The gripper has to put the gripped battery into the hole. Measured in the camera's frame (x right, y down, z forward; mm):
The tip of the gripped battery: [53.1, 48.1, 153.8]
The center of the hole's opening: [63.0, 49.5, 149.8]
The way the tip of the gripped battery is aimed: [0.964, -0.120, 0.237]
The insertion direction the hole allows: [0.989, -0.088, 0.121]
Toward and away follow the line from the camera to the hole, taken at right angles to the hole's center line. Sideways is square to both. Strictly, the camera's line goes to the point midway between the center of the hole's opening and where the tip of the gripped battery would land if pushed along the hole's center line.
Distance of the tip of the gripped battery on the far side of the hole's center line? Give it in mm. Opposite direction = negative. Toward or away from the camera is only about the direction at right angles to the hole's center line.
4.0
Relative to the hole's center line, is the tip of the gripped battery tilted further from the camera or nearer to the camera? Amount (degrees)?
Further, 6 deg
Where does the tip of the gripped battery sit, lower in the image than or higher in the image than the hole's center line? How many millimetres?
Higher, 3.9 mm
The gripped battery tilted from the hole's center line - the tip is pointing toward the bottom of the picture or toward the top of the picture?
Up
